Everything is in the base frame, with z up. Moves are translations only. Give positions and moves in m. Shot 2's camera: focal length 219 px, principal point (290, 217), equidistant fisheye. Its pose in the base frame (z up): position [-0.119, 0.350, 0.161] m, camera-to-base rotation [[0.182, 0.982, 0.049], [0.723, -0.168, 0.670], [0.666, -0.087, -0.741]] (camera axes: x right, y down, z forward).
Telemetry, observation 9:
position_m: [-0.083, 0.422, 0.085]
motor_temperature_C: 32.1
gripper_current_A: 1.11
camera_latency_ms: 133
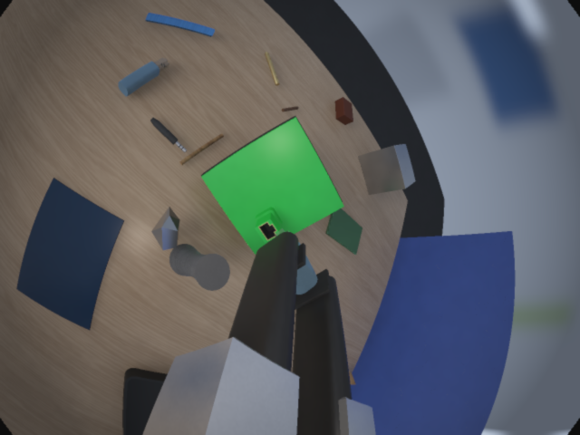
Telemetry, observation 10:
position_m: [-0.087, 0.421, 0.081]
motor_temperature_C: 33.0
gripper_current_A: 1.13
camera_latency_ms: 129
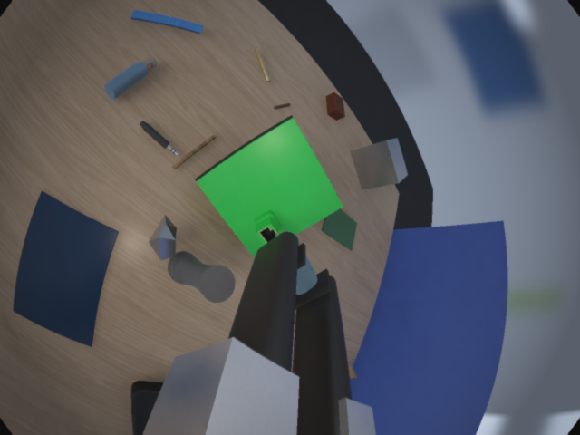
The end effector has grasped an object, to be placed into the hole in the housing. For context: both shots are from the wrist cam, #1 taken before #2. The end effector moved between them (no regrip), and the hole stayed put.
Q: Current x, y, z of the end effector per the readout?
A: [-0.087, 0.421, 0.081]
